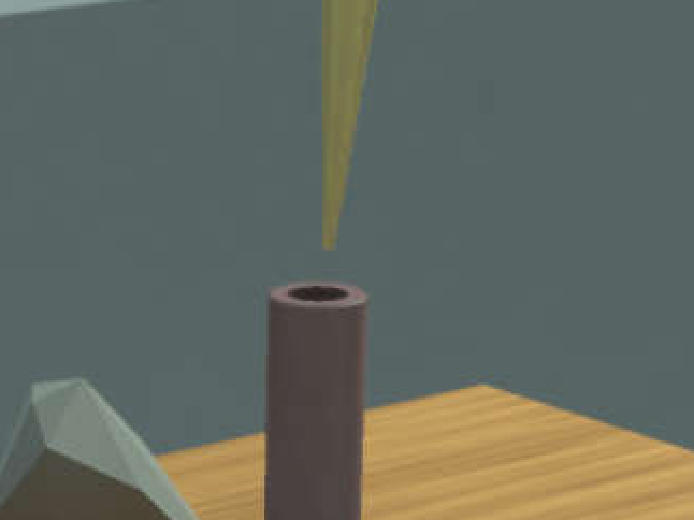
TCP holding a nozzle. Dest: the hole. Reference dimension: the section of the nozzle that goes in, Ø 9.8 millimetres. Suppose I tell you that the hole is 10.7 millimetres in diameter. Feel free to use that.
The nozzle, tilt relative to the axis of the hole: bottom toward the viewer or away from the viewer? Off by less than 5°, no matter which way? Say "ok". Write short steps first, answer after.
If it were straight, the nozzle would be seen about 77° from end-on
It's seen about 68° from end-on
Its back end leans 77 - 68 = 9° toward the viewer, so its bottom points away from the viewer
So: Away
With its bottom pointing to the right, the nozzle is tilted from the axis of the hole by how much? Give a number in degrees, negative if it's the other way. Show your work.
Bottom at (327, 247)
30 mm back along its center line: (342, 77)
If it were straight, that would be at (332, 70)
The difference has a component of 10.4 px to the right
At about 6.06 px/mm, that's 10.4 / 6.06 = 1.7 mm
Its back end leans asin(1.7 / 30) = 3° that way, so its bottom points to the left
So: -3
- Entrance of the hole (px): (317, 293)
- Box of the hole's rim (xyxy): [286, 286, 348, 301]
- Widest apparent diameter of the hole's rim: 62 px
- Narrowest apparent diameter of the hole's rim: 15 px
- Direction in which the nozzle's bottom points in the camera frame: [-0.03, 0.85, 0.52]
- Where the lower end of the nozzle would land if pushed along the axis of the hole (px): (326, 300)
